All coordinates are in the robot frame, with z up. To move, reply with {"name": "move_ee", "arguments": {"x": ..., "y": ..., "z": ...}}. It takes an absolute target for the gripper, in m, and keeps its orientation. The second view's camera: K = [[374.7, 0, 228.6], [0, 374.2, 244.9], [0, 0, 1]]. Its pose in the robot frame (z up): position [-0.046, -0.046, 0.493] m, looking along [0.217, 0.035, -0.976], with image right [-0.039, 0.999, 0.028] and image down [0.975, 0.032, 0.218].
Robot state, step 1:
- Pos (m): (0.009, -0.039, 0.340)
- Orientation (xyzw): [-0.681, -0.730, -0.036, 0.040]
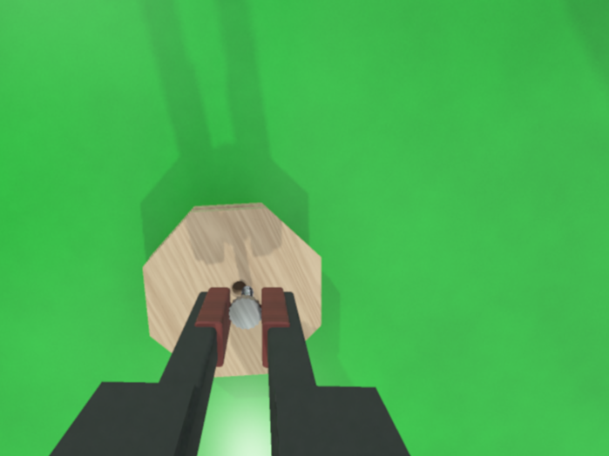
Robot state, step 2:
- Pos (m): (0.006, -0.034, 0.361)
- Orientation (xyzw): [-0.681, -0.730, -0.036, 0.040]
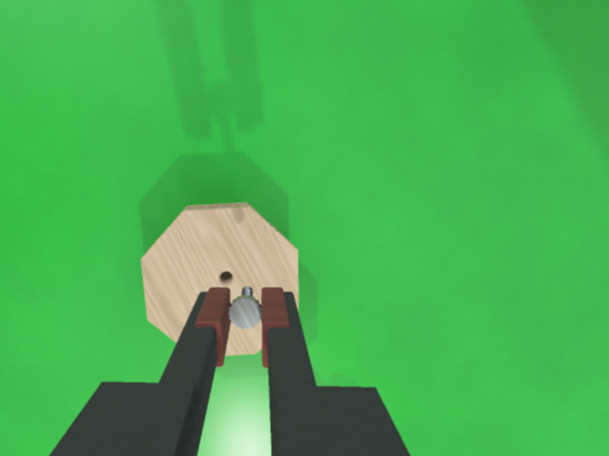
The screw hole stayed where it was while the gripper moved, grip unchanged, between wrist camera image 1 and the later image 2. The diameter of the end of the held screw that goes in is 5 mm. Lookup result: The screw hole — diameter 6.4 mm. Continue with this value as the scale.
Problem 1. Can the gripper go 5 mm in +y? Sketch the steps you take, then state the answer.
Now at (0.006, -0.034, 0.361)
Move by (0.000, 0.005, 0.000)
x: 0.006 + 0.000 = 0.006
y: -0.034 + 0.005 = -0.029
z: 0.361 + 0.000 = 0.361
So: {"name": "move_ee", "arguments": {"x": 0.006, "y": -0.029, "z": 0.361}}
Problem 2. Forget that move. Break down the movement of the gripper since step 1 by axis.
(-0.003, 0.005, 0.021)
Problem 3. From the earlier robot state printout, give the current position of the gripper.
(0.006, -0.034, 0.361)
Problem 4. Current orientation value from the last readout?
[-0.681, -0.730, -0.036, 0.040]
